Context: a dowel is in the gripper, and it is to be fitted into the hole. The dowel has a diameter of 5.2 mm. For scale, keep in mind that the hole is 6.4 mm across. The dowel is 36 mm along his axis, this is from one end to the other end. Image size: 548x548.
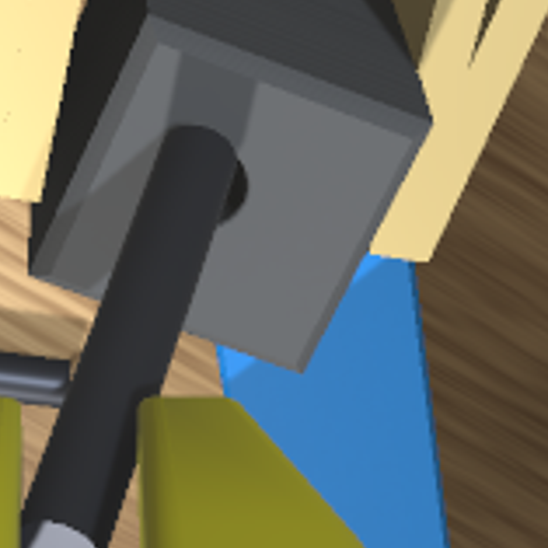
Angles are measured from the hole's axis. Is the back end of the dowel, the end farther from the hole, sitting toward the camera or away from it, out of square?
Away from it
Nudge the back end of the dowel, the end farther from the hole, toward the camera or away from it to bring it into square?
Toward the camera
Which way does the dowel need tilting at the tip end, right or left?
Left
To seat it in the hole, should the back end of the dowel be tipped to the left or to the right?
right
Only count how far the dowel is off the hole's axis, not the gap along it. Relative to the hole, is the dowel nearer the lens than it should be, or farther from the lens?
Nearer
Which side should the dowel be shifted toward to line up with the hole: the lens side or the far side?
the far side
